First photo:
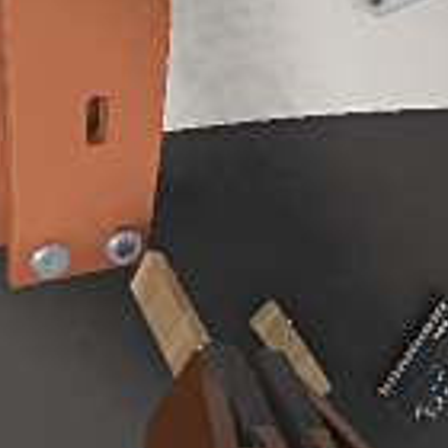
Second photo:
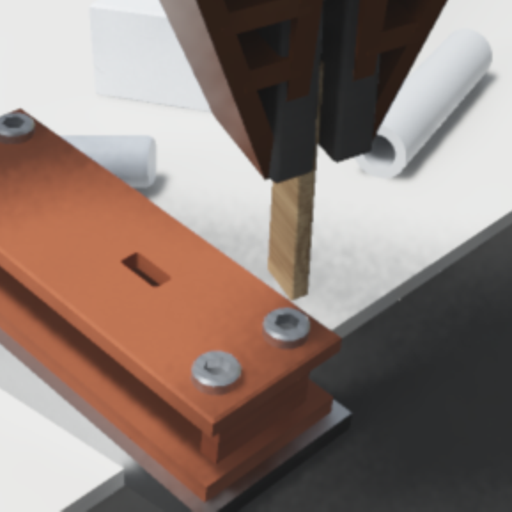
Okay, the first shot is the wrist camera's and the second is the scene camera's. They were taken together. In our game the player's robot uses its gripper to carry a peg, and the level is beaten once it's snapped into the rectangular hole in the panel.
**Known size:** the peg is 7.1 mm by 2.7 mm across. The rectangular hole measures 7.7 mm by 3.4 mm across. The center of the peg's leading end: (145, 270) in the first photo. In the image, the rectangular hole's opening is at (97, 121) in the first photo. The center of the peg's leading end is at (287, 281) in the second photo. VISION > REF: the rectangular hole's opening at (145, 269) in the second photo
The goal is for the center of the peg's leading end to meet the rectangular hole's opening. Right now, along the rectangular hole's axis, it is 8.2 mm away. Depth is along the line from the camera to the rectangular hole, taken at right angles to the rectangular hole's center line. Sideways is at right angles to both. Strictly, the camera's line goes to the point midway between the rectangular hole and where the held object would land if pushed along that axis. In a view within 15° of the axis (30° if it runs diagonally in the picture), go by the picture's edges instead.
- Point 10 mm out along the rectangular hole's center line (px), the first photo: (132, 158)
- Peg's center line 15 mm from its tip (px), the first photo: (184, 343)
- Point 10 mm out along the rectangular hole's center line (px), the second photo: (150, 211)
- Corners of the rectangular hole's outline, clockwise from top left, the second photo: (118, 261), (137, 251), (173, 278), (154, 288)
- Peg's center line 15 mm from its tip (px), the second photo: (292, 194)
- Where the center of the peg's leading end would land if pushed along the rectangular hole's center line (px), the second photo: (281, 329)
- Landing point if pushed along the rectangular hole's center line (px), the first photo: (121, 237)
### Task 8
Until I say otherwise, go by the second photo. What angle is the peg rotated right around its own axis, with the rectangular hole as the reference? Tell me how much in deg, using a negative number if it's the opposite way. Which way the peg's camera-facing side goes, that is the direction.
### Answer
-16
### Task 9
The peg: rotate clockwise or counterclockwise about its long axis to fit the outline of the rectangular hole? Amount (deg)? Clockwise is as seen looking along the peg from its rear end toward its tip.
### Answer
Counterclockwise, 16°
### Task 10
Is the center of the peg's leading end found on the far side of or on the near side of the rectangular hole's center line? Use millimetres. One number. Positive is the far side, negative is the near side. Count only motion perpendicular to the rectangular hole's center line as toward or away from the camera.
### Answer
-11
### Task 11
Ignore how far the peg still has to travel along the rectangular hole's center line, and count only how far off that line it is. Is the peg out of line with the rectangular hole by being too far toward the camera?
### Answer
Yes
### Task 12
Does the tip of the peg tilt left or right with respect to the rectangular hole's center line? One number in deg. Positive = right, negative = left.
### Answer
+3
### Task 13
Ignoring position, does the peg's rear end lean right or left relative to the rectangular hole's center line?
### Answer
Left
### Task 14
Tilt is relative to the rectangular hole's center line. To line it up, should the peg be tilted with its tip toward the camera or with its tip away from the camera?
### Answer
Tilt it 4° with its tip toward the camera.
